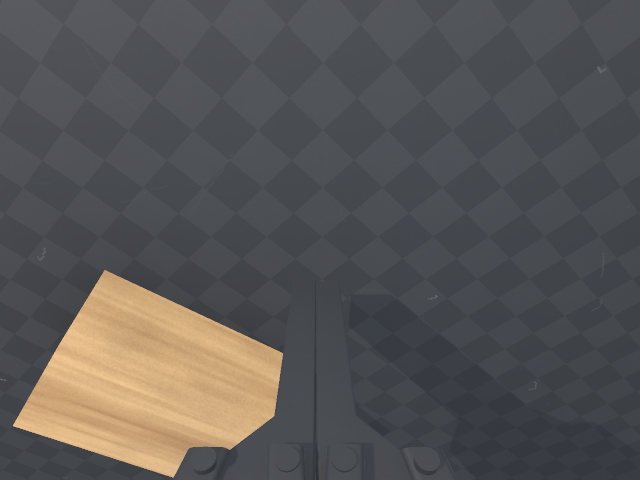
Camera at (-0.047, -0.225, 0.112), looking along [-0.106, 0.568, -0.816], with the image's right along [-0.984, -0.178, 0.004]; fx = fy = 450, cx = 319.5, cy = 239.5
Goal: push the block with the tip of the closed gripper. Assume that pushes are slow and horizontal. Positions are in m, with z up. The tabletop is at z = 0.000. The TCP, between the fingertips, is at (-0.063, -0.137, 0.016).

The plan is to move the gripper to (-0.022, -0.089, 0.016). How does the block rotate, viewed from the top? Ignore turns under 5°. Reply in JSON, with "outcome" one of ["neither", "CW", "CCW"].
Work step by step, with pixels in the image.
The push goes from (316, 300) to (174, 388).
In the image, it goes mostly left.
The center of mass is at (171, 390).
The push's line passes through the center of mass.
Pushing left, through the center of mass, slides it with almost no turn.
Answer: {"outcome": "neither"}

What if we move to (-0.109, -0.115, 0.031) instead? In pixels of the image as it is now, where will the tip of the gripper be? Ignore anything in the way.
(453, 408)

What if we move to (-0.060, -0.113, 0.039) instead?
(292, 422)
